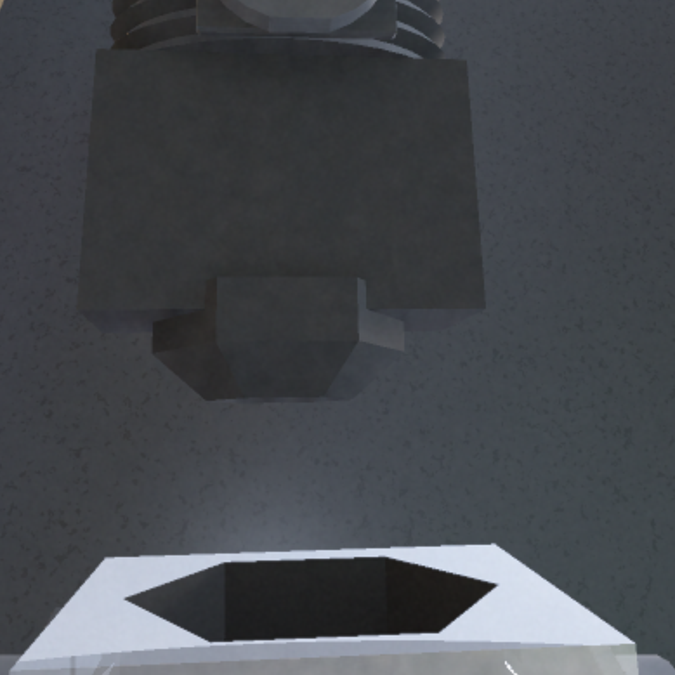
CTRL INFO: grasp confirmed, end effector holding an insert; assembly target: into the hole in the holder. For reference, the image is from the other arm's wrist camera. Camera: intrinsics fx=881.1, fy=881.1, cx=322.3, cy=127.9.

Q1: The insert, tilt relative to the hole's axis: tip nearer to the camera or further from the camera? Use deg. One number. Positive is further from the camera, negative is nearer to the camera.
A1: -4
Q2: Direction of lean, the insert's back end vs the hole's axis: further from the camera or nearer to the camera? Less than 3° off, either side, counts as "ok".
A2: further
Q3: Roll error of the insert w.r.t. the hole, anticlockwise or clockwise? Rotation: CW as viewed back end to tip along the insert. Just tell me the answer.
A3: anticlockwise
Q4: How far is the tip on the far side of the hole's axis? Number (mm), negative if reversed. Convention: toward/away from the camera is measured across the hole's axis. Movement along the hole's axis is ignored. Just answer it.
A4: 17.0
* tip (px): (280, 400)
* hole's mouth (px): (313, 591)
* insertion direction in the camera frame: [0.02, 0.96, -0.27]
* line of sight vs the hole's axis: 78°
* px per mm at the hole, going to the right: 11.2
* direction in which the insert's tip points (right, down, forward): [0.02, 0.94, -0.33]
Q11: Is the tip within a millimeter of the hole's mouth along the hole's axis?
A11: no
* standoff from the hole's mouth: 16.0 mm
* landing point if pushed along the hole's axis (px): (281, 555)
